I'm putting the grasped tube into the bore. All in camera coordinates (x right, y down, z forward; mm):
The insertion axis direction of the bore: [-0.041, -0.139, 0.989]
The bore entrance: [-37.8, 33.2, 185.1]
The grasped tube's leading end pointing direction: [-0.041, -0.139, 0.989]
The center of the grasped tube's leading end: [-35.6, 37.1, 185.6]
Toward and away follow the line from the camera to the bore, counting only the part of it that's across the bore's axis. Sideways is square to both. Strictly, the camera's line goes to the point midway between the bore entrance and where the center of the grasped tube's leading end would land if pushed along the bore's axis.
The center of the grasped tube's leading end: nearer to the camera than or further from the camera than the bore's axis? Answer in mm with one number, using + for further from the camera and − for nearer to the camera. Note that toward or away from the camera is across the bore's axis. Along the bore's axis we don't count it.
3
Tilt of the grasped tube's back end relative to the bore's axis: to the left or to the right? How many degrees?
0 deg
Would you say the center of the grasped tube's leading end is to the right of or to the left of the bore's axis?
right
